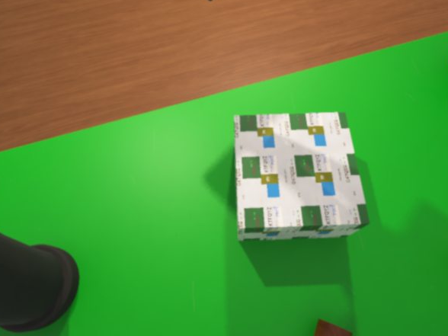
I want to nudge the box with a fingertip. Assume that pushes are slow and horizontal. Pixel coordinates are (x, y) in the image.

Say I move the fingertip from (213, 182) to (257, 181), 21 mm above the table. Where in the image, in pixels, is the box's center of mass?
(291, 177)

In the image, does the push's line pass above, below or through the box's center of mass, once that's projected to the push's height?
Through it

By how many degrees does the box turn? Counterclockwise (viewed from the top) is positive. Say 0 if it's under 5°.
0
